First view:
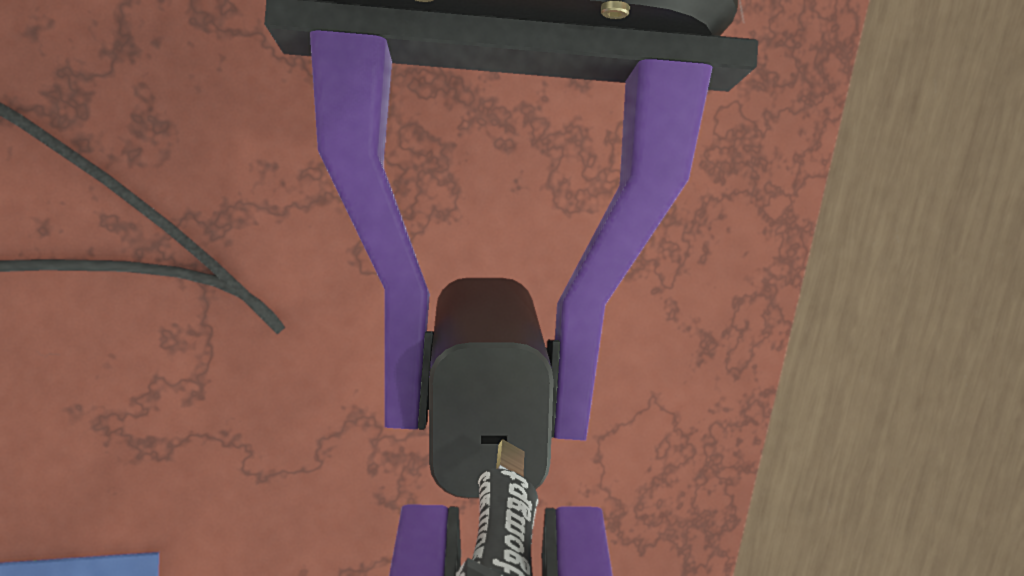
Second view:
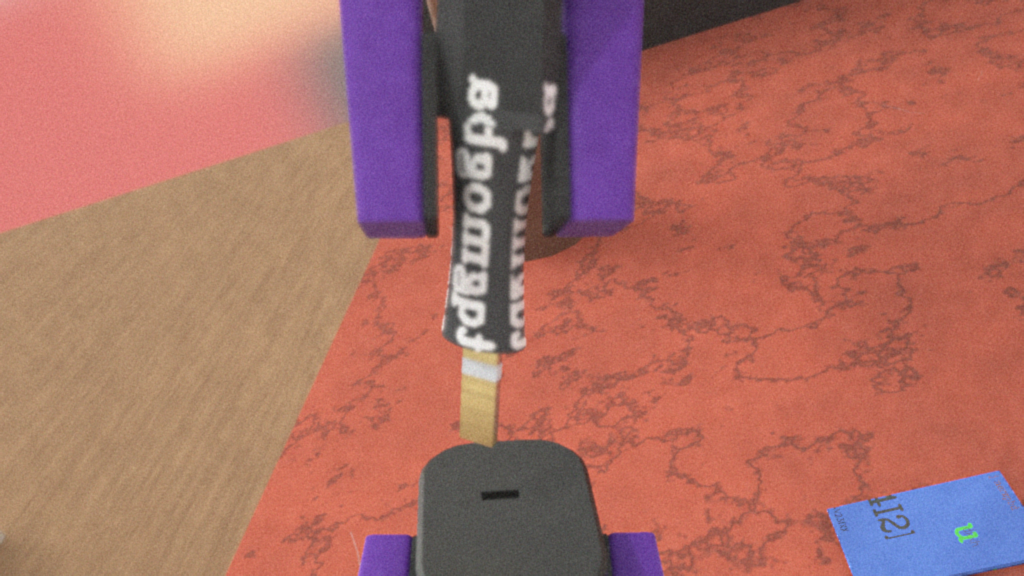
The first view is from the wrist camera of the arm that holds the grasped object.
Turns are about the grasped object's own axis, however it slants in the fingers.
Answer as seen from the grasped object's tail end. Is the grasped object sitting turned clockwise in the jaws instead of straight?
Yes

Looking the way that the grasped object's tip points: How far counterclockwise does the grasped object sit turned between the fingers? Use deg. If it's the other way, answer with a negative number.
-31

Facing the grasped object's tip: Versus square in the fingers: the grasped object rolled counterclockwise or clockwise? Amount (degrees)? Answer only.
Counterclockwise, 31°

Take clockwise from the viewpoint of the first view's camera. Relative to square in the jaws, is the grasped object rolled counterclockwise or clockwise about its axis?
Clockwise
